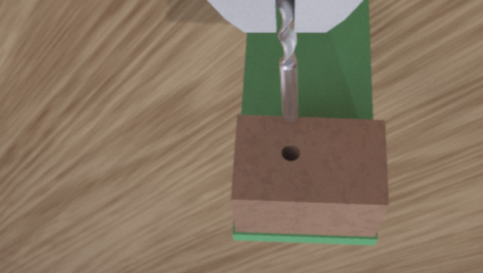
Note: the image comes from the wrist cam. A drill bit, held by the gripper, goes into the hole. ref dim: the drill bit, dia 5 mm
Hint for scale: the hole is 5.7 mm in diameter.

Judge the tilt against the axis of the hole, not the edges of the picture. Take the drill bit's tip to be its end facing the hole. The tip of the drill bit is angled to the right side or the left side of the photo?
It is angled to the right side.

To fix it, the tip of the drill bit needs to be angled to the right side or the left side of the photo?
It needs to be angled to the left side.

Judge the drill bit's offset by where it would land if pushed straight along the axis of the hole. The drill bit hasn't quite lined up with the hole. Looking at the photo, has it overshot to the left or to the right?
It has overshot to the left.

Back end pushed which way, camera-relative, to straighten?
Toward the camera.

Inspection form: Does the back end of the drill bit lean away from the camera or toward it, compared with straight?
The back end leans 2° away from the camera.

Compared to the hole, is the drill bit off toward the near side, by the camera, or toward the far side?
Toward the far side, 11 mm.

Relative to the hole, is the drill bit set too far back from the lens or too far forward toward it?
Too far back from the lens, 11 mm.
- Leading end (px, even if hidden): (290,115)
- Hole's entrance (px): (290,152)
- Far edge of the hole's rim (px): (291,144)
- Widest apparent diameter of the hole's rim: 19 px
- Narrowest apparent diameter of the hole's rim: 17 px
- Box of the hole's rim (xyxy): [281, 144, 300, 161]
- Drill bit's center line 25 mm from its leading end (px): (288,66)
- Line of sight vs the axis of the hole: 27 degrees
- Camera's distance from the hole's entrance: 18.9 cm
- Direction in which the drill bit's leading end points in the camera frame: [0.03, 0.48, 0.87]
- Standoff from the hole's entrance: 3 mm
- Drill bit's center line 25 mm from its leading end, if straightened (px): (293,69)
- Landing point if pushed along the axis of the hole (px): (290,120)
